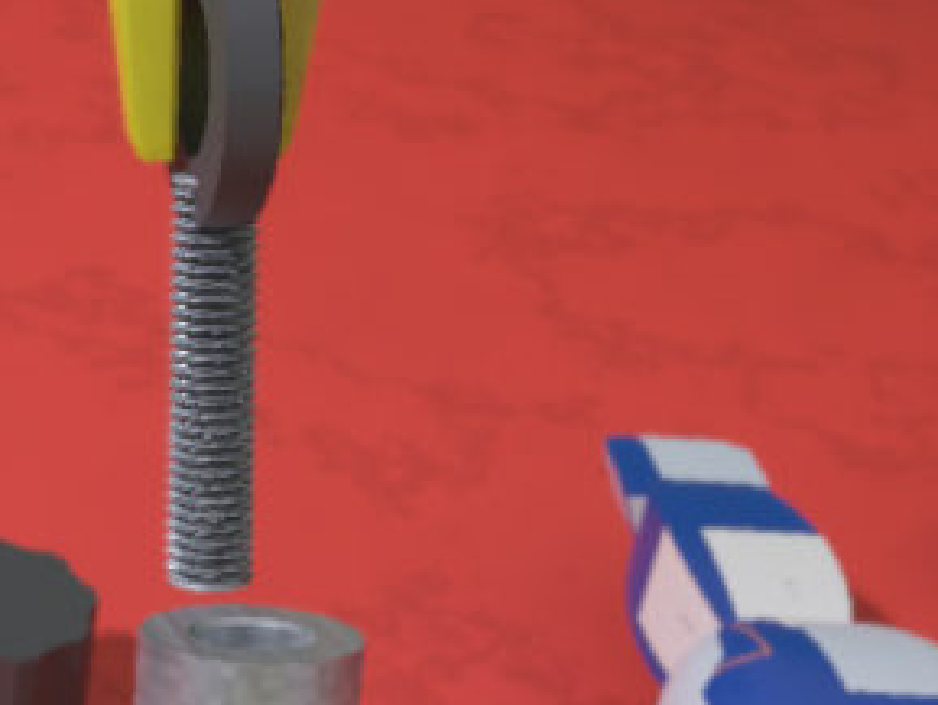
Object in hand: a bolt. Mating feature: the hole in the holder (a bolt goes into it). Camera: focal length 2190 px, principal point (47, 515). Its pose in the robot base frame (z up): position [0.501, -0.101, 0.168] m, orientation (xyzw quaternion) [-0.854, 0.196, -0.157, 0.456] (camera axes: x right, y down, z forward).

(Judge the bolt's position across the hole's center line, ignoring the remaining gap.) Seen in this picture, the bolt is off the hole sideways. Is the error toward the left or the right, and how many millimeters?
Toward the left, 2.4 mm
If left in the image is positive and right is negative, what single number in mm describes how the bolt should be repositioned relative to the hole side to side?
-2.4 mm
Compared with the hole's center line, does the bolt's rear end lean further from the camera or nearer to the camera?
Nearer
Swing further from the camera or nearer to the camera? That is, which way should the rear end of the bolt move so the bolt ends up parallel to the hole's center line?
Further
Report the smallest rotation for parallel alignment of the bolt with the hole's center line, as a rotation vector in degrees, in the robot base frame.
[-3, 4, -1]
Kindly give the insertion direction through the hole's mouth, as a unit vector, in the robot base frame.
[-0.12, -0.33, -0.94]
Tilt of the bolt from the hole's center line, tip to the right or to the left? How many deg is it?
1.7° right
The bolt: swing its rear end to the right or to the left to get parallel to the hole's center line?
Right
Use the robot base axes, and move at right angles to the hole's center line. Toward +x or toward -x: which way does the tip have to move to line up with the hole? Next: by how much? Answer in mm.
3.5 mm -x
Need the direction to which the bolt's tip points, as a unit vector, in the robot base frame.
[-0.05, -0.28, -0.96]
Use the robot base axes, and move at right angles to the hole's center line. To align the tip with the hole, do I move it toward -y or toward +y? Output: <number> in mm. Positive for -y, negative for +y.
+8.8
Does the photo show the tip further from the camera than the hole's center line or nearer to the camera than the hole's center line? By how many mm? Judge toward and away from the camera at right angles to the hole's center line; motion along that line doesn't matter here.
9.8 mm further
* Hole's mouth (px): (251, 632)
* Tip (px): (209, 580)
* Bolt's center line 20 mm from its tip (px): (215, 226)
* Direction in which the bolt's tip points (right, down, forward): [0.01, 0.96, 0.30]
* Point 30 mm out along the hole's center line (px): (282, 40)
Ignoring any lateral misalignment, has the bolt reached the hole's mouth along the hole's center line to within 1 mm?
Yes
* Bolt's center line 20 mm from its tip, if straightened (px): (227, 222)
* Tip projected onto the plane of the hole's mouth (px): (209, 585)
